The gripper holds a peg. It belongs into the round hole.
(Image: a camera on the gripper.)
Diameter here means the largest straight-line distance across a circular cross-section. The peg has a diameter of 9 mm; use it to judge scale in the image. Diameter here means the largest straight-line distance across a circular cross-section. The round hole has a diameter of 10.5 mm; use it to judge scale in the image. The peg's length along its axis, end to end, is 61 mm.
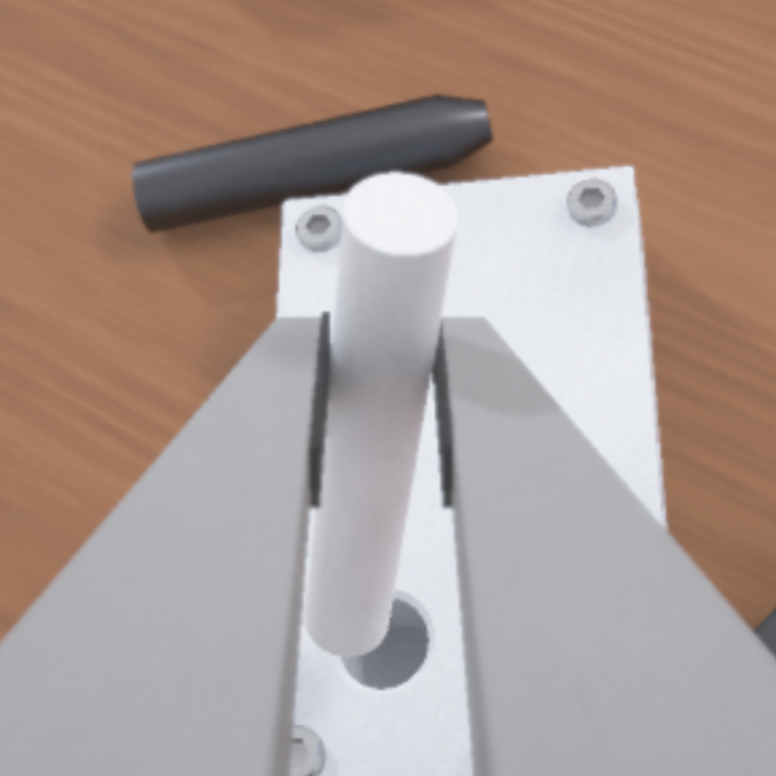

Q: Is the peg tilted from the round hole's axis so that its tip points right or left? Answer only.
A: left
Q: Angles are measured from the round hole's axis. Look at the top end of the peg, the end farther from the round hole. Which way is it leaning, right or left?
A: Right
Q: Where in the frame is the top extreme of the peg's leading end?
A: (346, 581)
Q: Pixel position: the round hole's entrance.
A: (382, 640)
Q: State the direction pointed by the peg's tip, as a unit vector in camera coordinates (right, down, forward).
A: [-0.09, 0.71, 0.70]
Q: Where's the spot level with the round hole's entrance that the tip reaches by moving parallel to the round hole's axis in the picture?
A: (370, 648)
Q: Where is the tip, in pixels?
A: (346, 618)
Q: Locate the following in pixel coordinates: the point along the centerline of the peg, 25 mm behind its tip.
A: (365, 481)
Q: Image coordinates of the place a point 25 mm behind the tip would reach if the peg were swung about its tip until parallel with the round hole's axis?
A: (284, 541)
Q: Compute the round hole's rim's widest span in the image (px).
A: 94
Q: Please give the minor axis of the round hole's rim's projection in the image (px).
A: 88
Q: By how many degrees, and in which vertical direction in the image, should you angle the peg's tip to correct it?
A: 14° up
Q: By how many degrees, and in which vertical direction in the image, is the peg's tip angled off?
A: 14° down
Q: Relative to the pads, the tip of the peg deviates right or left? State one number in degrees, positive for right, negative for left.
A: -5
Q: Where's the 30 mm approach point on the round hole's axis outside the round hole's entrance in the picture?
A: (317, 555)
